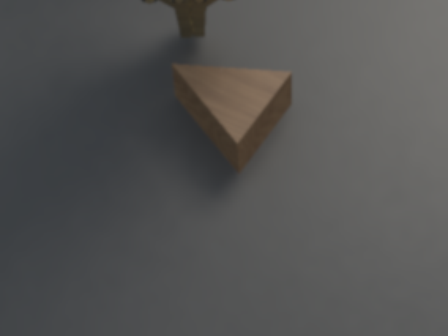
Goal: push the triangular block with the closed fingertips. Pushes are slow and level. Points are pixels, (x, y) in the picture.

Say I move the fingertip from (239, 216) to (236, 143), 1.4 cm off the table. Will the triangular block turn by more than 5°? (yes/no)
no
